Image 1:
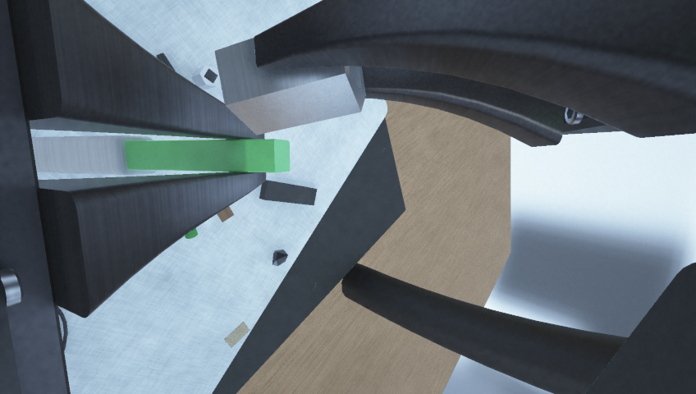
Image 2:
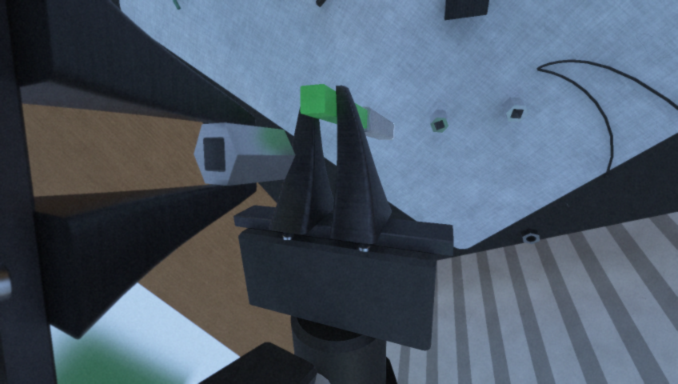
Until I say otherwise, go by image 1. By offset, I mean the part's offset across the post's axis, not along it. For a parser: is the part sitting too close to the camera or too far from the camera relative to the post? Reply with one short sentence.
It is too close to the camera.
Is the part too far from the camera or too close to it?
Too close to the camera, by 17.5 mm.
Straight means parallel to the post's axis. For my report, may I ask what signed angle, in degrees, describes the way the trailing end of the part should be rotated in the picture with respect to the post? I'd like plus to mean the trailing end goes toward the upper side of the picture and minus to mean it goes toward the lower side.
-10°
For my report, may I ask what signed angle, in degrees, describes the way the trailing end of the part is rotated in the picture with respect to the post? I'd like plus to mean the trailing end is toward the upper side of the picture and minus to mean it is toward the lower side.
+10°
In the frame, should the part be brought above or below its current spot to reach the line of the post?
Below
